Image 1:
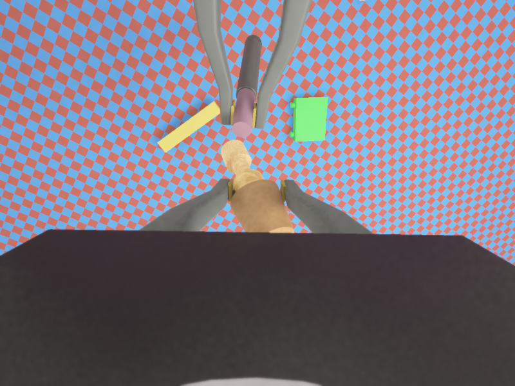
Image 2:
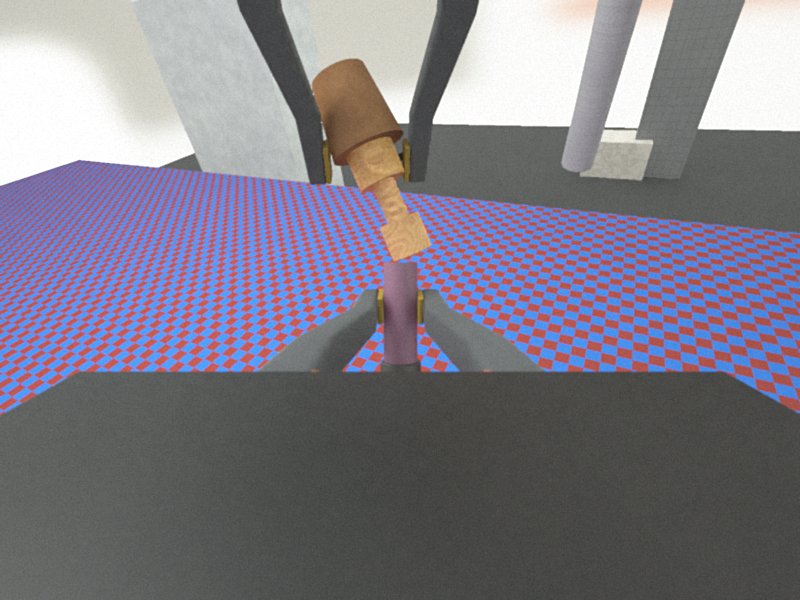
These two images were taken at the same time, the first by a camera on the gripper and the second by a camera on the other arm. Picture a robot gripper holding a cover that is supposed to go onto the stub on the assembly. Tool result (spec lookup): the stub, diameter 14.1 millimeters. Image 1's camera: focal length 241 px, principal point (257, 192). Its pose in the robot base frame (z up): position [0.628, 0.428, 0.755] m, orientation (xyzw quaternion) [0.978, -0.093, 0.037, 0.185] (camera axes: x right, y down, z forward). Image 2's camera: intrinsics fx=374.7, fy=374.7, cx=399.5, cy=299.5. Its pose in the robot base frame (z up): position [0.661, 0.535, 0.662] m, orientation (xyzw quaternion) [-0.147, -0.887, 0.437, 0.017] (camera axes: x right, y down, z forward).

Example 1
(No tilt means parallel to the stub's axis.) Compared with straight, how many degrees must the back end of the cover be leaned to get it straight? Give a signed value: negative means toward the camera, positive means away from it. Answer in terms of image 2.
+6.7°
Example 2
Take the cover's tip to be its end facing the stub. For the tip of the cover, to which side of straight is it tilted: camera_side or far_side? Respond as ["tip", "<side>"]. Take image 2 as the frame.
["tip", "far_side"]
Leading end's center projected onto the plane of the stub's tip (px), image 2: (412, 264)
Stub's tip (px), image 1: (241, 129)
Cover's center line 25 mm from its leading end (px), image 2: (390, 201)
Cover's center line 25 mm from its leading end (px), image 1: (243, 172)
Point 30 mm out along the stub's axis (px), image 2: (400, 189)
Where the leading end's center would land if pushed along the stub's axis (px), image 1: (233, 145)
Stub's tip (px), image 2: (400, 263)
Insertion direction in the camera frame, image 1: [0.05, -0.82, 0.57]
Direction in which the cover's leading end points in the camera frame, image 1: [-0.35, -0.73, 0.59]
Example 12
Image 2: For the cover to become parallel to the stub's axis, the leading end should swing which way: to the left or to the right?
Left
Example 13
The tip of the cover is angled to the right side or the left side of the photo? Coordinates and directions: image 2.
It is angled to the right side.
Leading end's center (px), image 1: (232, 149)
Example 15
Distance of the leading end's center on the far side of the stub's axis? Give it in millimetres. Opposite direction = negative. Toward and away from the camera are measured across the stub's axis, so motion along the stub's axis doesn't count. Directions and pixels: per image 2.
16.0
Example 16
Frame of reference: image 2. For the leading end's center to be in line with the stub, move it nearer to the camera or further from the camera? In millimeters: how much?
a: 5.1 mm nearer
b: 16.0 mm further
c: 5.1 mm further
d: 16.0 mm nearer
d
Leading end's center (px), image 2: (412, 253)
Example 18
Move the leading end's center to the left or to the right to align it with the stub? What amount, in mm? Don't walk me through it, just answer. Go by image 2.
5.3 mm left
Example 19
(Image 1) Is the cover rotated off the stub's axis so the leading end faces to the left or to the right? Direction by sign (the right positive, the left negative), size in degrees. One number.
-22.7
